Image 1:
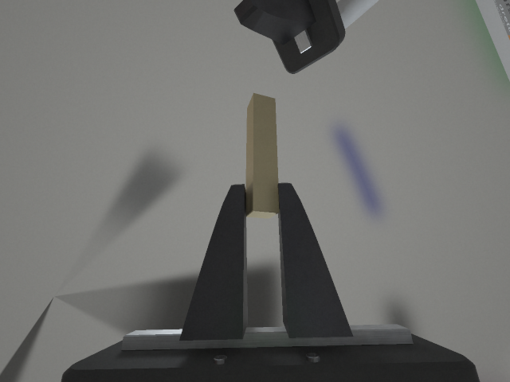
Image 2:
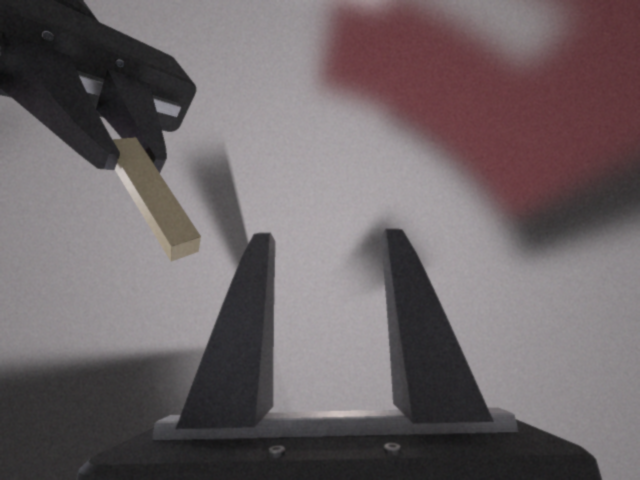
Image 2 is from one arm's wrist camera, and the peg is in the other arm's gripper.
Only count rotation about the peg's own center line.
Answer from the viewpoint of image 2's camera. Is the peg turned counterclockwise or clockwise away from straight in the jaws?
Counterclockwise

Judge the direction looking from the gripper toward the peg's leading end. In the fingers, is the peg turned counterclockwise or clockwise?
Clockwise
